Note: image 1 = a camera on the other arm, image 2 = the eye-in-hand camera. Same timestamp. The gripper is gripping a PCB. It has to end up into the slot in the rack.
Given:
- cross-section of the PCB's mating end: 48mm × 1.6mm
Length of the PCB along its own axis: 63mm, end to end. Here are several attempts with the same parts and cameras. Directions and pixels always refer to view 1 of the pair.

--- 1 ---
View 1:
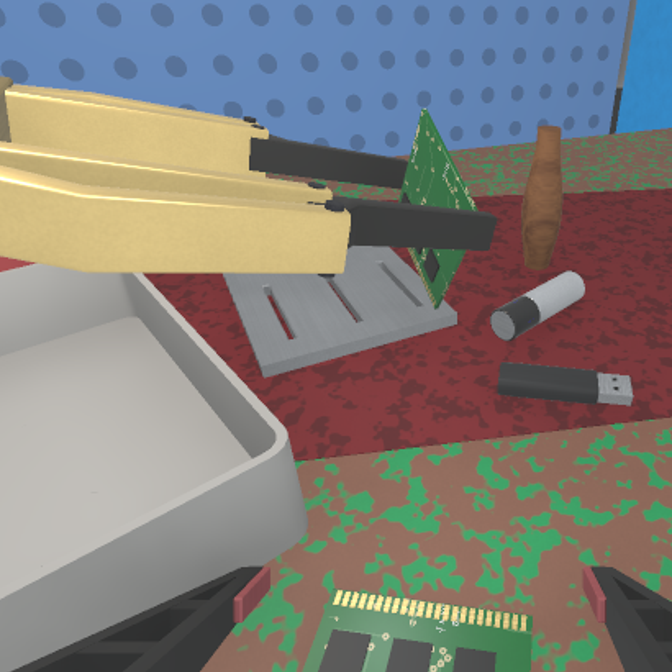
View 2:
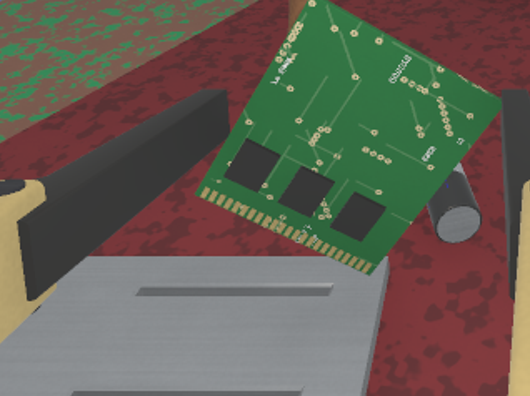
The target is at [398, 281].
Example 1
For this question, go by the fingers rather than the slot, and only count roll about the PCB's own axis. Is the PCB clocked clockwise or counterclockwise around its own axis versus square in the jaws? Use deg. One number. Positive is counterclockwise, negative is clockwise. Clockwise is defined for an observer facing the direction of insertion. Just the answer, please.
0
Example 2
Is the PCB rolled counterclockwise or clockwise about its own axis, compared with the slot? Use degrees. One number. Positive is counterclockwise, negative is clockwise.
0
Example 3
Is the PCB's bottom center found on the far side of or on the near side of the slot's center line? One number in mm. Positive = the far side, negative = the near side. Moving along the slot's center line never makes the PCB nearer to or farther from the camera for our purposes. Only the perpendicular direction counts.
-12.6
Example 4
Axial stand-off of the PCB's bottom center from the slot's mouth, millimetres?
15.8 mm

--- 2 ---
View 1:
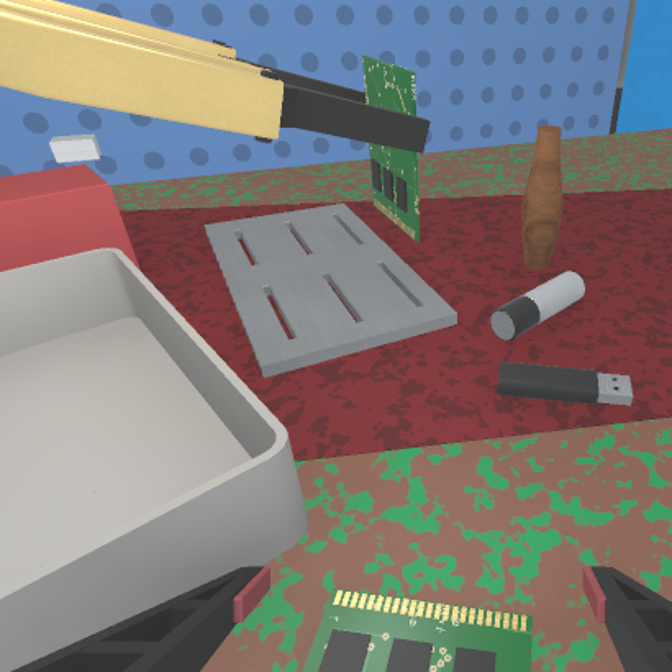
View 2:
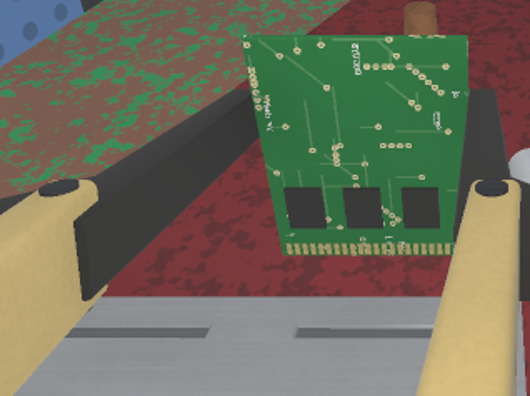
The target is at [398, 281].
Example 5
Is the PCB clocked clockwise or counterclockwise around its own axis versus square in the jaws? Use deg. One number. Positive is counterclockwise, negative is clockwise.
0
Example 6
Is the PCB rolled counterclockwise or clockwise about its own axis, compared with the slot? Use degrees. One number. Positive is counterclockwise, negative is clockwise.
0
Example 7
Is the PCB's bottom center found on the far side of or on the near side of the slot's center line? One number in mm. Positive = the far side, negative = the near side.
-0.1
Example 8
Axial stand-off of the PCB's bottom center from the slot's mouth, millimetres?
29.5 mm

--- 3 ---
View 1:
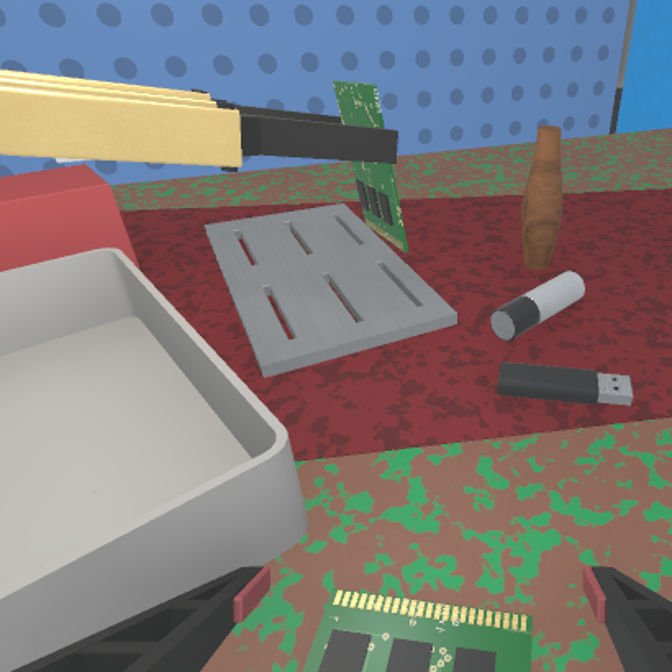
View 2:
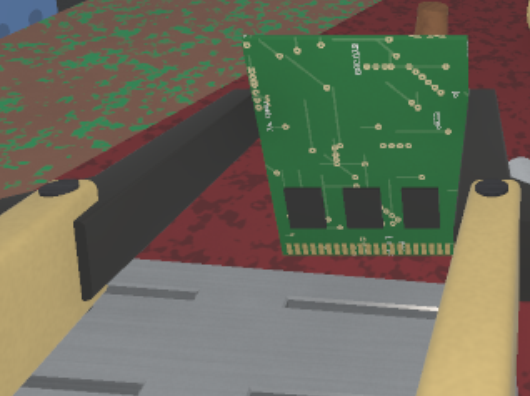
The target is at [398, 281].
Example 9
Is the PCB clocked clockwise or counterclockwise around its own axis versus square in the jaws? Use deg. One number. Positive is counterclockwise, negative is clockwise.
0
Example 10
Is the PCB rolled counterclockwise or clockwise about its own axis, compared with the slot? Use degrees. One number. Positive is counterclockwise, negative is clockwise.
0
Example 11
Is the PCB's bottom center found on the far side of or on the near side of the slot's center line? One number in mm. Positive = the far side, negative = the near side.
-1.7
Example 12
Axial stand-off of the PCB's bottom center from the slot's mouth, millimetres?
23.1 mm

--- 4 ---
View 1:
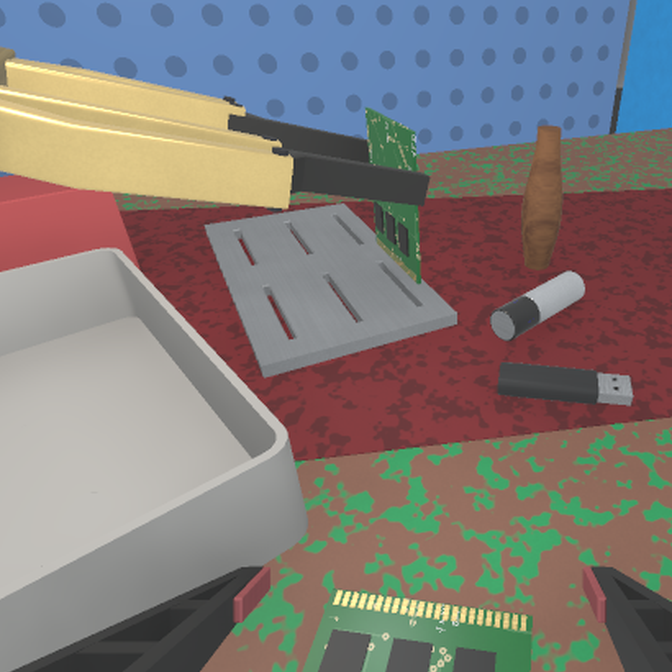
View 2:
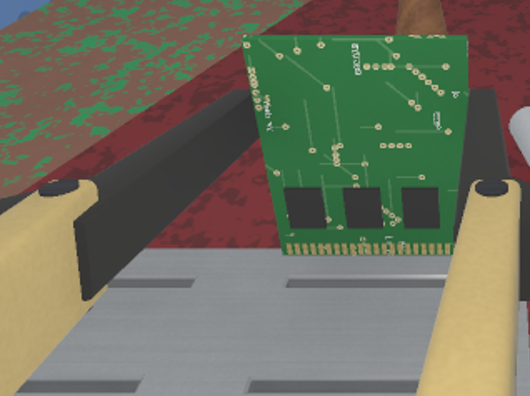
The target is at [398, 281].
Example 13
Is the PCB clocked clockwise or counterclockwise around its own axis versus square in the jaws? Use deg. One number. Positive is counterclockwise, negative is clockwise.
0
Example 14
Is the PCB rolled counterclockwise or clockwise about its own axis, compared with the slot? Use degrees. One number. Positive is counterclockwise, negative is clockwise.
0
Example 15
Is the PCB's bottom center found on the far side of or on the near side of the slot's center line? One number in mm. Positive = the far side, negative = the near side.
0.0
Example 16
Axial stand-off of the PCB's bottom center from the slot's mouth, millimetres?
9.9 mm

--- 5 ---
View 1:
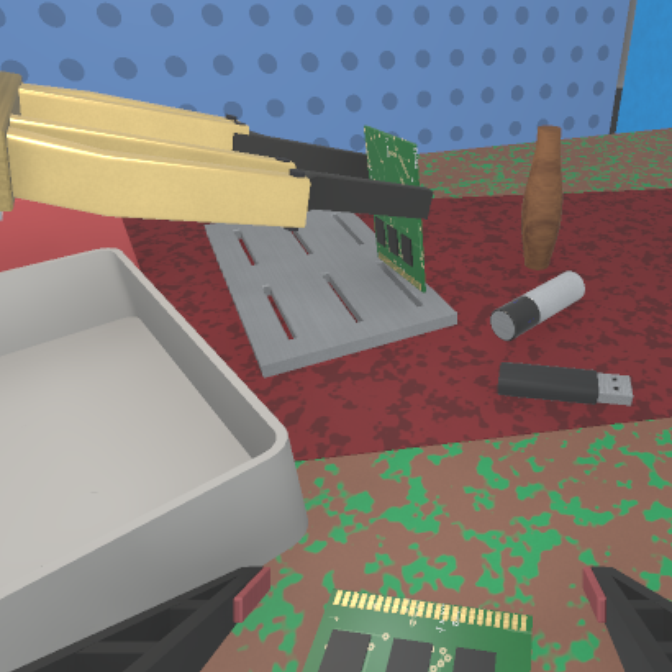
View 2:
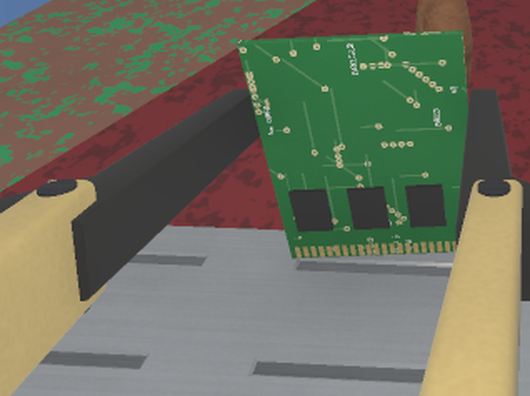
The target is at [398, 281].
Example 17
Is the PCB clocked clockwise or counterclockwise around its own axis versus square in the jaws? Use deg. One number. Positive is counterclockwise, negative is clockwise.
0
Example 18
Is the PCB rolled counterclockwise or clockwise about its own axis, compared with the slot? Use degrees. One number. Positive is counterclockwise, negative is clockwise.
3
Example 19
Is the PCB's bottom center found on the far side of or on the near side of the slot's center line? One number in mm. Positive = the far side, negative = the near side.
2.5
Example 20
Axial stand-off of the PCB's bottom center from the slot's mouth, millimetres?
2.9 mm
